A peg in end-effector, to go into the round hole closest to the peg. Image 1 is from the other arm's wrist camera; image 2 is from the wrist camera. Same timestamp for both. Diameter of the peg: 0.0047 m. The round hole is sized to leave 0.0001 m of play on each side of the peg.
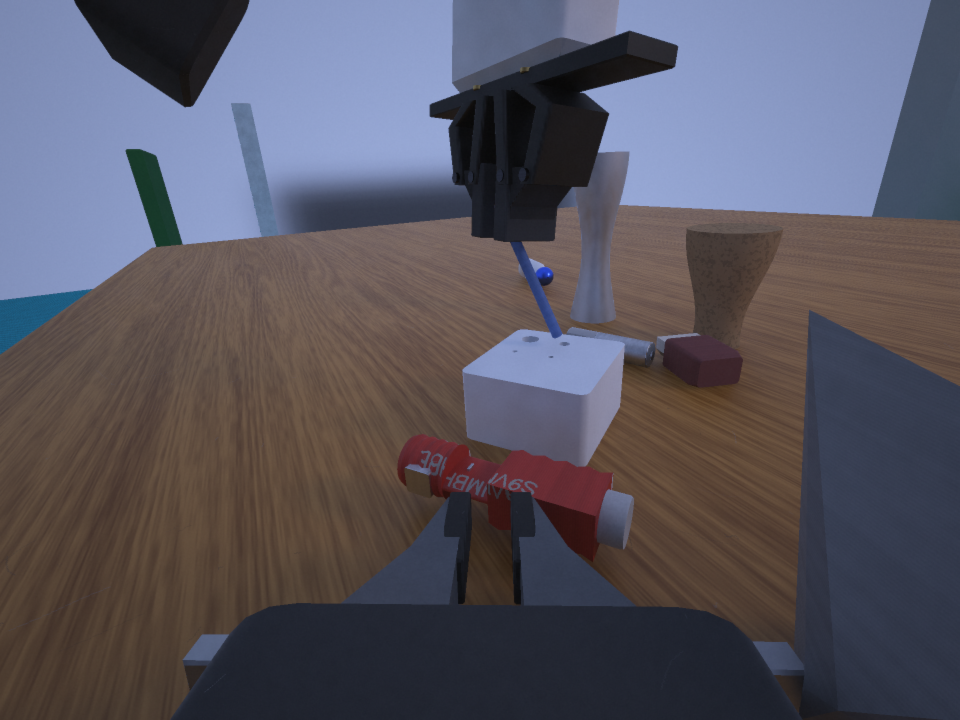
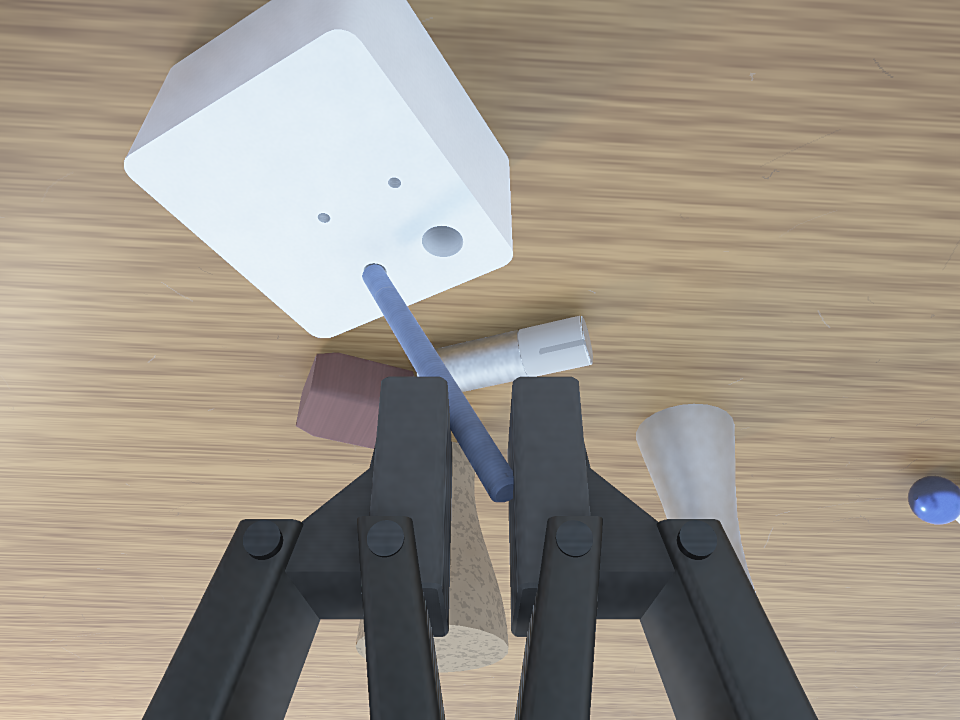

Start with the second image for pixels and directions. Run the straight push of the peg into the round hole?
No. Swing the peg's tail end 21° left and 17° away from the camera, pivoting on its tip. Shift the peg 3.5 mm away from the camera. Then slide it straight in.
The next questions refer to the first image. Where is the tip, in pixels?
(558, 336)
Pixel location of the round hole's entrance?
(564, 343)
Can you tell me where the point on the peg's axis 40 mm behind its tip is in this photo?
(520, 253)
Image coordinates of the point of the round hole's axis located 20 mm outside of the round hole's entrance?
(565, 300)
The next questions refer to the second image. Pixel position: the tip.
(372, 273)
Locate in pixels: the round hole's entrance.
(375, 271)
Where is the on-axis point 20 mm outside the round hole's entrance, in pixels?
(365, 344)
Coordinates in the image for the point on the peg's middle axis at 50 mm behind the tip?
(468, 430)
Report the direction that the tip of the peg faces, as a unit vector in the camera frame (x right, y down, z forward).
[-0.40, -0.57, 0.72]
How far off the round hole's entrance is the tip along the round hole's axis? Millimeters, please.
4.1 mm
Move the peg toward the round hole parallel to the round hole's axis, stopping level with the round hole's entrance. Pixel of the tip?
(374, 259)
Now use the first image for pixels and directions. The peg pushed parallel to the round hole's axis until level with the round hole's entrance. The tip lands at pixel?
(557, 345)
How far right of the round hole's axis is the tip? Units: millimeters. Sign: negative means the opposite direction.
-2.8
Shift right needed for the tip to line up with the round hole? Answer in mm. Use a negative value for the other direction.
+2.8
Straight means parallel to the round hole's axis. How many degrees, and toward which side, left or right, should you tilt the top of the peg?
24 degrees, right
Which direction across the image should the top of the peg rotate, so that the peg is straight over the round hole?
Right
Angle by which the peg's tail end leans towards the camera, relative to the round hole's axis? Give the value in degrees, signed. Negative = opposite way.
-11
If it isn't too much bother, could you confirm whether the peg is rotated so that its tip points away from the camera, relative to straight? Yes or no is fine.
No
